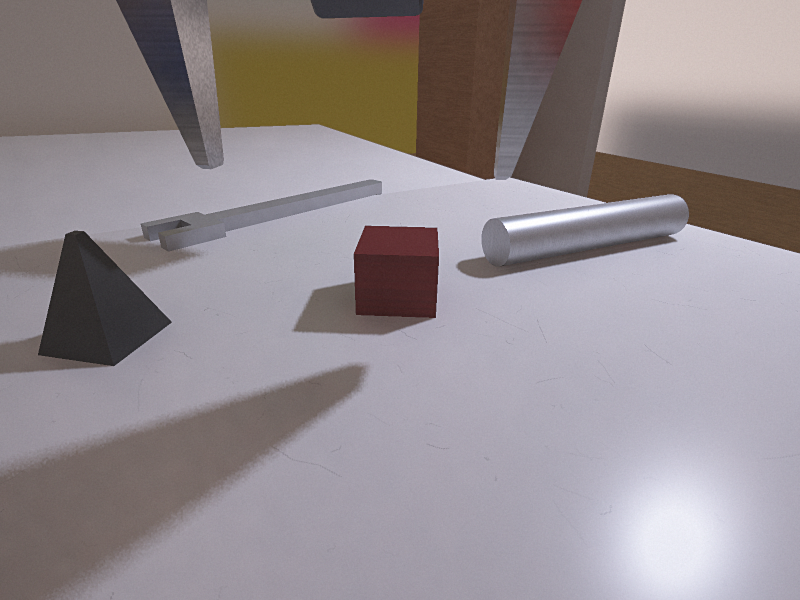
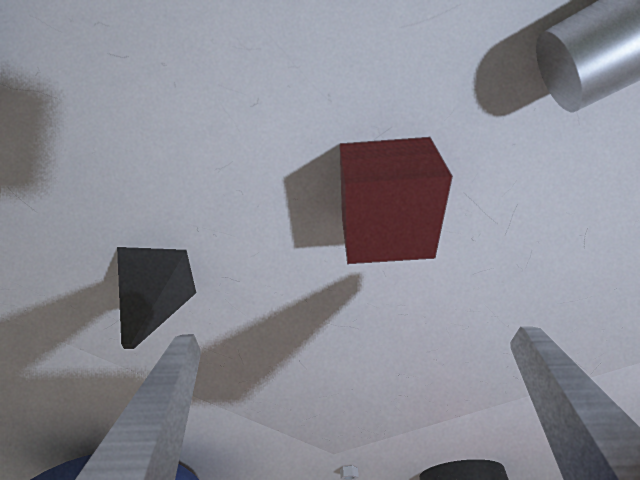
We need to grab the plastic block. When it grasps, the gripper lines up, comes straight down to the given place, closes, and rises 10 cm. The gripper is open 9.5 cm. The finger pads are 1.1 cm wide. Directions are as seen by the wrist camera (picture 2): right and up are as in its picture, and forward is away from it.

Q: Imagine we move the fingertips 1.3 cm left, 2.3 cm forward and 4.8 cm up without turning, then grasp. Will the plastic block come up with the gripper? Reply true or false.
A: true
